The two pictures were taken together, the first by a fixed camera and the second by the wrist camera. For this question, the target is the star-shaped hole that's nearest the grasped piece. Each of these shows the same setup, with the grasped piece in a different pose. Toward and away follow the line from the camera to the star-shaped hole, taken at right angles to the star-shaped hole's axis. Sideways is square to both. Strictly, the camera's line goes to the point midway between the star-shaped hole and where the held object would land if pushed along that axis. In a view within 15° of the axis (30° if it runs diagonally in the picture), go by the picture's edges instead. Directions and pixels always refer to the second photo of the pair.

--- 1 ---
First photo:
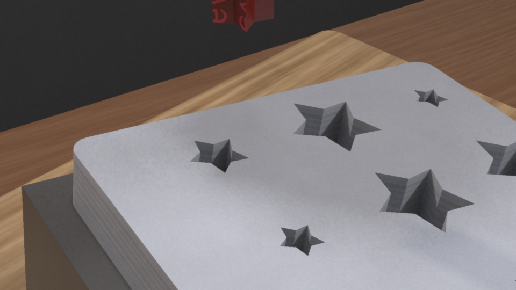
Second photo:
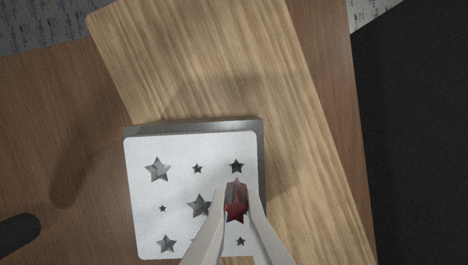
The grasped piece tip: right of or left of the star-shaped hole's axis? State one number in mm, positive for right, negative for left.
0.3
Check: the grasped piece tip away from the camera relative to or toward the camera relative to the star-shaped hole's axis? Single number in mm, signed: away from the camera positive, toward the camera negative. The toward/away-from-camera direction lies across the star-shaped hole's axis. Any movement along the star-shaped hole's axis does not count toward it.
3.0

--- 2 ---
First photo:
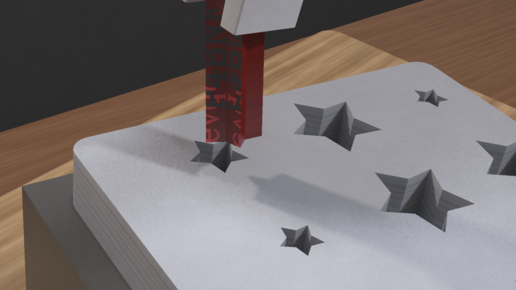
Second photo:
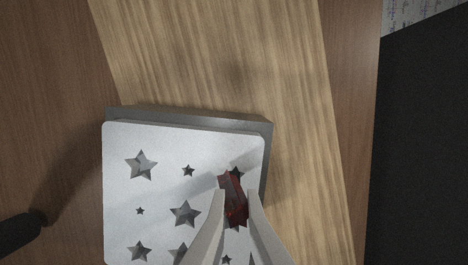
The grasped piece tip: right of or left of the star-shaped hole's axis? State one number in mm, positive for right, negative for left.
-8.3
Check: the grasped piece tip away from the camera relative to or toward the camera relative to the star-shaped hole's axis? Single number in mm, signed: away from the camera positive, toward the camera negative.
-1.9

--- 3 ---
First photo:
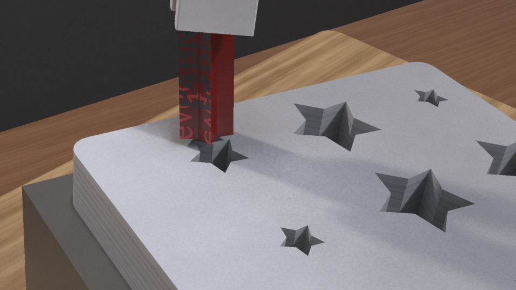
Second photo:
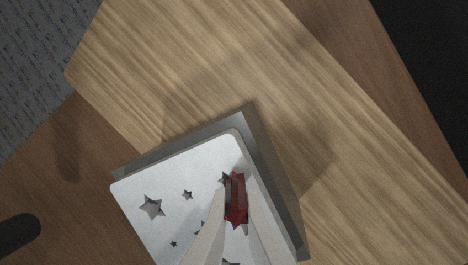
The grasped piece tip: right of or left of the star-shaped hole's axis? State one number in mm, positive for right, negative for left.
7.3
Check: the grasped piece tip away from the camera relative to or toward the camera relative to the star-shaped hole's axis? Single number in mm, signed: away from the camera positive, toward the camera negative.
-6.6
